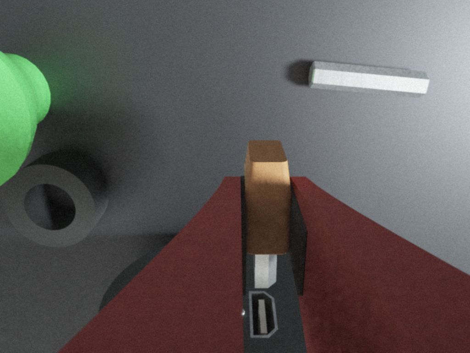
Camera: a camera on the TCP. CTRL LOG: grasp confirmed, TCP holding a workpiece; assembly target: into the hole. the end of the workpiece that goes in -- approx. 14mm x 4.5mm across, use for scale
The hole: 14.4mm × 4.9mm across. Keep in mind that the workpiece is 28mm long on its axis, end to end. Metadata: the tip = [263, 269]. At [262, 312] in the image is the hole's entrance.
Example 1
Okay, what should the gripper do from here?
It's lined up and straight, so push it straight in.
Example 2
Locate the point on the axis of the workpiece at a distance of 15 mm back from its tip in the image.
[265, 207]
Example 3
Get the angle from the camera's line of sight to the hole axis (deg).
50
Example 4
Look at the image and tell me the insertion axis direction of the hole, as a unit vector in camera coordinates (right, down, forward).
[0.01, 0.93, 0.36]
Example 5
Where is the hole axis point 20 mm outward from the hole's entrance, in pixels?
[264, 237]
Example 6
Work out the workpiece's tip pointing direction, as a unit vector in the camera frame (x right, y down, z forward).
[0.01, 0.93, 0.36]
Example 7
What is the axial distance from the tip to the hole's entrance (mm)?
11.9
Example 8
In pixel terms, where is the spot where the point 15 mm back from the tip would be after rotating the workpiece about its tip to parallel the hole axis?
[265, 207]
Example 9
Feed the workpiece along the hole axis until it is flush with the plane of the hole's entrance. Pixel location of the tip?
[262, 312]
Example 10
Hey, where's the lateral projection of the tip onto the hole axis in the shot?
[263, 269]
